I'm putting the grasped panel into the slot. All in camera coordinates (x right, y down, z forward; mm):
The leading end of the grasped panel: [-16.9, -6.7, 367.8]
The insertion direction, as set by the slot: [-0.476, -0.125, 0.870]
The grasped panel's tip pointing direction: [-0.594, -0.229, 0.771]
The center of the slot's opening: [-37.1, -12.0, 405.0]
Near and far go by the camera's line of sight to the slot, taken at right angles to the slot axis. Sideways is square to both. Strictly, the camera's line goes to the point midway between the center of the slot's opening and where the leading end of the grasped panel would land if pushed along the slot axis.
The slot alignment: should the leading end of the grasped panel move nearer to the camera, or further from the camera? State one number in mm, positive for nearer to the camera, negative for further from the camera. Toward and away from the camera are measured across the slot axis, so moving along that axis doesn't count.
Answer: 0

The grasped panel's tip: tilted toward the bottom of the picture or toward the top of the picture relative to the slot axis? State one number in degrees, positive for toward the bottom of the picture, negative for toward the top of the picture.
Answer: -4

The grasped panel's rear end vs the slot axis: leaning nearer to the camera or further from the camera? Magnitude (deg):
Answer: 10° further
